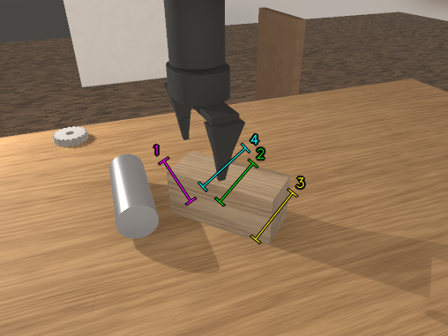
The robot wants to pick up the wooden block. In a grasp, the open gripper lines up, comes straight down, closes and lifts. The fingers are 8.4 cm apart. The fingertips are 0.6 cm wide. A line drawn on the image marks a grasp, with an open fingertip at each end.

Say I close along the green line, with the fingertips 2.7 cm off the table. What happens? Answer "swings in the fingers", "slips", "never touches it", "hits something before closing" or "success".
hits something before closing
